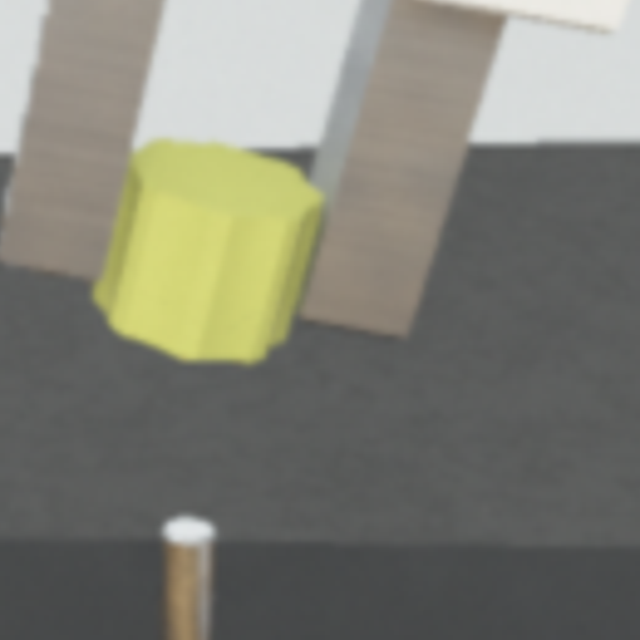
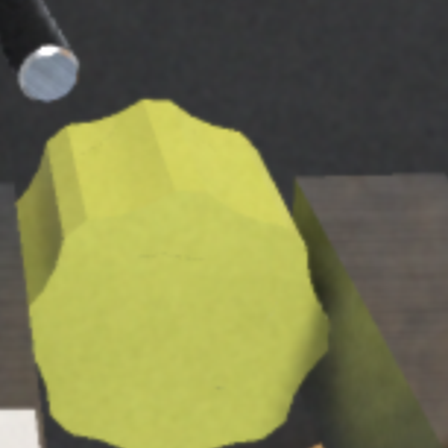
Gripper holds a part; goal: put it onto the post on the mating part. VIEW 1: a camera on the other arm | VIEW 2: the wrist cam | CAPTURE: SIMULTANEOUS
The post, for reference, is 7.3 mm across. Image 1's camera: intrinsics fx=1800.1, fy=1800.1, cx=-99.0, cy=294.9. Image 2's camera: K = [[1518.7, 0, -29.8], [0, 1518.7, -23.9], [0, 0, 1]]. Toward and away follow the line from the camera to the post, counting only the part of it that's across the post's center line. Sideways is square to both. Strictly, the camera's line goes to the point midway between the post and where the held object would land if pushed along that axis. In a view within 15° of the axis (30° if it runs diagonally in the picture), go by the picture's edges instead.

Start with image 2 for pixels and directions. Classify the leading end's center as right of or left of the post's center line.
Right
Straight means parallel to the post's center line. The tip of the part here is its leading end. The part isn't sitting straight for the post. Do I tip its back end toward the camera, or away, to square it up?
Away
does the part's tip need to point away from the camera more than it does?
no
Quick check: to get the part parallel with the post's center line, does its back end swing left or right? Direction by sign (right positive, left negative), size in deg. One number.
5.9
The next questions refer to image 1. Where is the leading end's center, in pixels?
(187,316)
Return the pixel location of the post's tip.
(189,529)
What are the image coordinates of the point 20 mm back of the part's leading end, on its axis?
(222,181)
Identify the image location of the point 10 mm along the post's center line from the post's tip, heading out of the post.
(191,463)
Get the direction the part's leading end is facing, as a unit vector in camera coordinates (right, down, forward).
[-0.15, 0.89, 0.44]
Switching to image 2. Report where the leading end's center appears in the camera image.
(144,224)
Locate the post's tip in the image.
(50,77)
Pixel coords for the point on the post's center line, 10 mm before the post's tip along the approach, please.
(73,119)
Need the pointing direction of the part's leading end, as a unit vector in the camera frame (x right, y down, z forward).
[-0.02, -0.29, 0.96]
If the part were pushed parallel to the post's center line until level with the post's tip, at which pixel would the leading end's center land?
(60,74)
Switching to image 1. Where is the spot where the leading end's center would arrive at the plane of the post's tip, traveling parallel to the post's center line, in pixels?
(180,529)
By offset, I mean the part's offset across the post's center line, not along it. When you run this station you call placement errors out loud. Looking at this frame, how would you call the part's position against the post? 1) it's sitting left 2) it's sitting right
1
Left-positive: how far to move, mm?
-1.2 mm
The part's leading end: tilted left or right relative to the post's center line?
Left
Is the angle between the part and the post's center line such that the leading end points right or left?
Left
